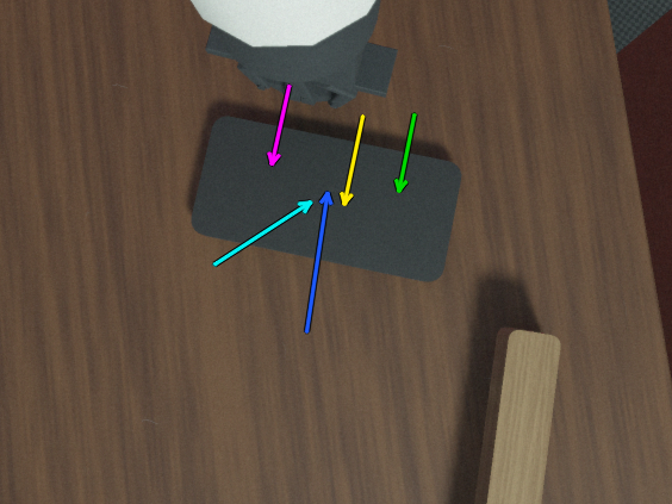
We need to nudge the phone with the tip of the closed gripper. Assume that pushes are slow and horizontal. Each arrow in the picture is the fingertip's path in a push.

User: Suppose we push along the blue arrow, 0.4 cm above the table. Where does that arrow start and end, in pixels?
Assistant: From [306, 331] to [327, 193]

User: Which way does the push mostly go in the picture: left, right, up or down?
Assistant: up

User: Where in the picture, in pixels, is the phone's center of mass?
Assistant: [326, 199]

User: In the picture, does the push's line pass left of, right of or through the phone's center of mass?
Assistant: Through it

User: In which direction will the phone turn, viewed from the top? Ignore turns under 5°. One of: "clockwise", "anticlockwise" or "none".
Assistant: none
